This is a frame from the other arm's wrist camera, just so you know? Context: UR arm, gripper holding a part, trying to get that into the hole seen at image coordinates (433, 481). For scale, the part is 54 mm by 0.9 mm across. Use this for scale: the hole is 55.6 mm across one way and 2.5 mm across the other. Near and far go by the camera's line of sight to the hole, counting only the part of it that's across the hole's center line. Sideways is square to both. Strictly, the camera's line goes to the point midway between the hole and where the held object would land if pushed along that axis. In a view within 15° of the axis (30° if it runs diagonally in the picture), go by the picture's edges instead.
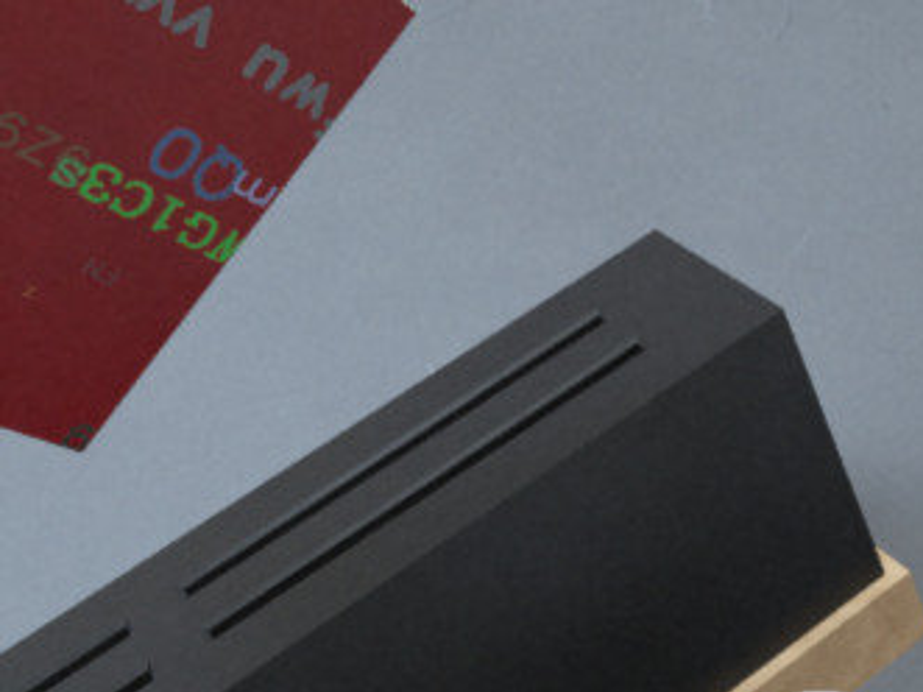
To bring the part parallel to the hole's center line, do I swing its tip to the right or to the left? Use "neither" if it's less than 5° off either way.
Left
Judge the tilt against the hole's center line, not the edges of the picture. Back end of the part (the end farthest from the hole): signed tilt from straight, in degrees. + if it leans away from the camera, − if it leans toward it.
-15.3°
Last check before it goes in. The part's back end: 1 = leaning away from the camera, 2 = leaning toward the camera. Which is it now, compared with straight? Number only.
2
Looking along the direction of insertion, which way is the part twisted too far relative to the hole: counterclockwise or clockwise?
clockwise
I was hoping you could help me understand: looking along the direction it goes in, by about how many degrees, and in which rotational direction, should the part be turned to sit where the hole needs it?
8.6° counterclockwise
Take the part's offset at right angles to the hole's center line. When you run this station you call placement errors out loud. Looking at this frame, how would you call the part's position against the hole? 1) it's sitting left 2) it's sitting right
1
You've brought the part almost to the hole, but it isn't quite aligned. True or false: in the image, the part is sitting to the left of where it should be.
True
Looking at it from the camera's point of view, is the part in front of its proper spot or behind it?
behind
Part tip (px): (241, 241)
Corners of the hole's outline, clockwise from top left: (204, 627), (634, 339), (645, 346), (211, 638)
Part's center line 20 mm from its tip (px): (32, 135)
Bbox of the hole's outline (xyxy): [204, 339, 645, 638]
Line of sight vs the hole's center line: 57.7°
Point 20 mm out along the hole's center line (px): (332, 333)
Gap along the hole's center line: 30.6 mm
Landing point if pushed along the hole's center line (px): (407, 478)
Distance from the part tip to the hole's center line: 3.9 mm
